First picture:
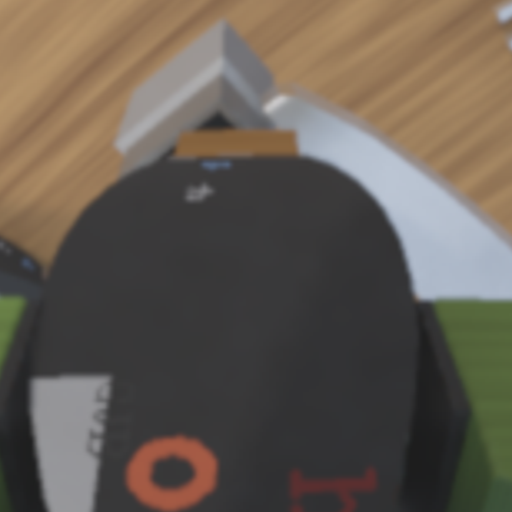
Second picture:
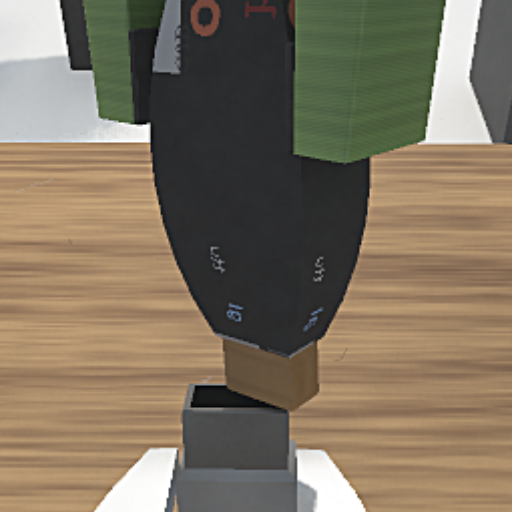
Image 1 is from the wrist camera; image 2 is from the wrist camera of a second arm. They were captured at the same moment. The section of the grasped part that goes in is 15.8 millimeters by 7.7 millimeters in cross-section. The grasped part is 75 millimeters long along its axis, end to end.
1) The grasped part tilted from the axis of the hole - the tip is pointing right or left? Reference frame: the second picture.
right
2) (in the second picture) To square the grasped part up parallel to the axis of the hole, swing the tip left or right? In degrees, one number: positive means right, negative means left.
-3
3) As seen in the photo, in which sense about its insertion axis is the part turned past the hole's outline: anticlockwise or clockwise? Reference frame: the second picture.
clockwise
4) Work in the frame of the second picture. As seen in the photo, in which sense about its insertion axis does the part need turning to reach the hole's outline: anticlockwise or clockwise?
anticlockwise
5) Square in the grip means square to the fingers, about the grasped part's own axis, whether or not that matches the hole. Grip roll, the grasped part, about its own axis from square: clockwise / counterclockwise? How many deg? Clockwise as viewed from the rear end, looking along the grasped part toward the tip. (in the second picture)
counterclockwise, 2°
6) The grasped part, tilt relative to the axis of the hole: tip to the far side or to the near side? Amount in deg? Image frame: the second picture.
far side, 1°
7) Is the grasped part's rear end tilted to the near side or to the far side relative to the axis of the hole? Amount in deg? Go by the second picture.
near side, 1°
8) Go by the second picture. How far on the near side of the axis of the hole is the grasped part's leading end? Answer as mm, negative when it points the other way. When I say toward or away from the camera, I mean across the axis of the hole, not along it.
2.2
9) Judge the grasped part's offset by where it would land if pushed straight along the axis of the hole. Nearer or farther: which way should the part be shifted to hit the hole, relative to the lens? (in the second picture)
Farther
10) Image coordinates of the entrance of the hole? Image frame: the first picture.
(193, 167)
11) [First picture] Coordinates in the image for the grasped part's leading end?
(238, 154)
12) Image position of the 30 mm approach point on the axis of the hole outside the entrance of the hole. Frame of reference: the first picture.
(183, 272)
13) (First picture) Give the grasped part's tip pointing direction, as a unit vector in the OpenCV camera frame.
[0.03, -0.64, 0.77]
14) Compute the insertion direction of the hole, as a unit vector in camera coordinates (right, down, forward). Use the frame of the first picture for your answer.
[0.00, -0.61, 0.79]
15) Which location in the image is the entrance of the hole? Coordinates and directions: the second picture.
(237, 396)
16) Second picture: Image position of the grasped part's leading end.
(272, 392)
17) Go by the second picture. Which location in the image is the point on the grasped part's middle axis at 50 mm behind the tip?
(257, 119)
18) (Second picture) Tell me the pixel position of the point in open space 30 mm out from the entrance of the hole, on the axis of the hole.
(233, 244)
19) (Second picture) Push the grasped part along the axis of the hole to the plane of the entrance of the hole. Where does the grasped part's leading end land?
(272, 401)
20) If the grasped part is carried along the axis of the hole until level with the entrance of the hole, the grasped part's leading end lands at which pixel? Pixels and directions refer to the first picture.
(238, 149)
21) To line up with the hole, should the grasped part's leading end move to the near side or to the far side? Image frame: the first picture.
far side
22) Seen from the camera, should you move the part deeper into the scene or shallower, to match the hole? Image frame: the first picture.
Deeper
